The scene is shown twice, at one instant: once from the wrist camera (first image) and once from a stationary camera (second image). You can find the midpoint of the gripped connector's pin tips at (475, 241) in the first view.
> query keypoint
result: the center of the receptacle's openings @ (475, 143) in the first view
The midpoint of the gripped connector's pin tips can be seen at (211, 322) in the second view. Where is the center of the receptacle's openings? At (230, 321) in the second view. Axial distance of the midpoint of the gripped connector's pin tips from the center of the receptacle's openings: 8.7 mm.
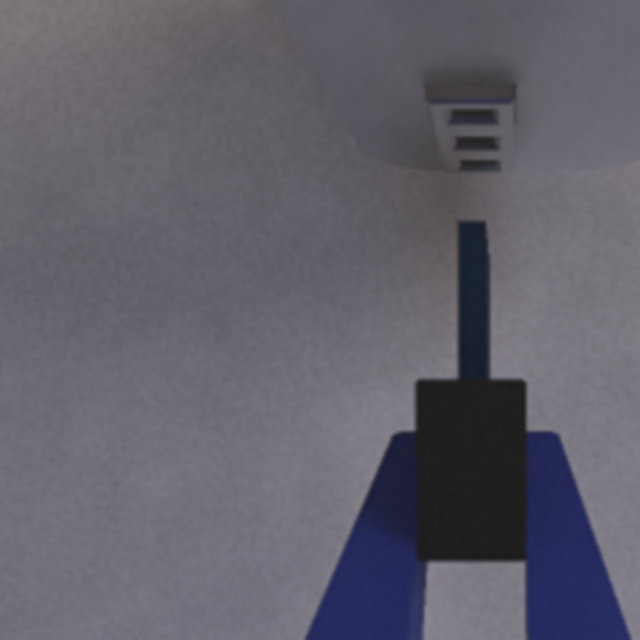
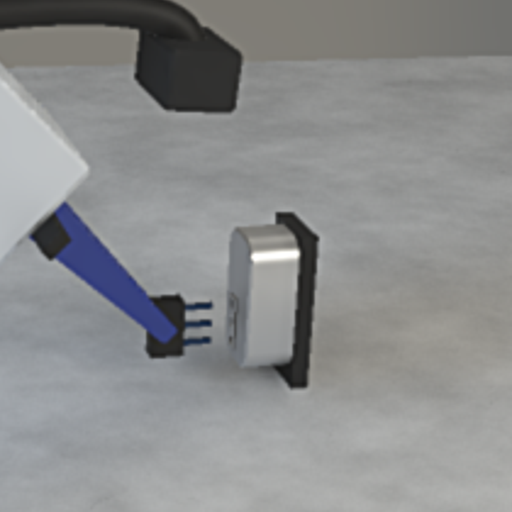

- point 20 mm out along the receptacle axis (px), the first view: (475, 366)
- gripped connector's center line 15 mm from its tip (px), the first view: (476, 406)
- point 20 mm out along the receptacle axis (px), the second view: (185, 325)
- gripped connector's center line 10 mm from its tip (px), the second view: (188, 324)
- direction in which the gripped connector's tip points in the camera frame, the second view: [0.98, -0.11, 0.16]
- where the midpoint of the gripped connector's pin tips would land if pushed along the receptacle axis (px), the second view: (230, 320)
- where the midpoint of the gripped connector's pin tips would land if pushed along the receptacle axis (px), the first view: (475, 142)
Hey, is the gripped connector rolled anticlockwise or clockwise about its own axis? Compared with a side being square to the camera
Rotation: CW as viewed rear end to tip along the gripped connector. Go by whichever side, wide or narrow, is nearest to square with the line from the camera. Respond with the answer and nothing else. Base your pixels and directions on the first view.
anticlockwise
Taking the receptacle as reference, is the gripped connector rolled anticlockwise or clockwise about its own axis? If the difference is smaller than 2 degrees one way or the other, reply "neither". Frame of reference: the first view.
neither
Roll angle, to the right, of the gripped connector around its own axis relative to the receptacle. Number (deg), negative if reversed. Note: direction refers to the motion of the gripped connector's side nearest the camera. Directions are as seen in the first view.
0
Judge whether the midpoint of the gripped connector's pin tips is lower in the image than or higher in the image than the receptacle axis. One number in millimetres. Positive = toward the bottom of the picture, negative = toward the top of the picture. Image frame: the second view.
0
